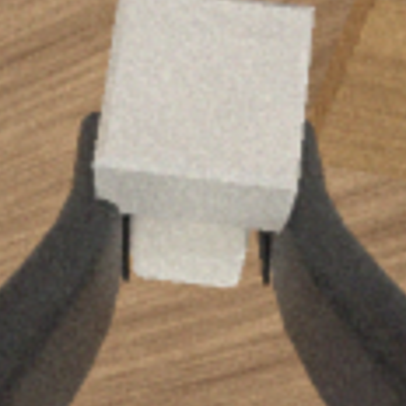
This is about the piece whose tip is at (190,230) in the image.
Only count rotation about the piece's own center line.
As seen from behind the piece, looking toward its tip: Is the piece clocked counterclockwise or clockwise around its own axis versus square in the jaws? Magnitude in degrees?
6° clockwise
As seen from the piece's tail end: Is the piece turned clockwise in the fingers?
yes
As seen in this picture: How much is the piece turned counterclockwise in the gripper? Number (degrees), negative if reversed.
-6
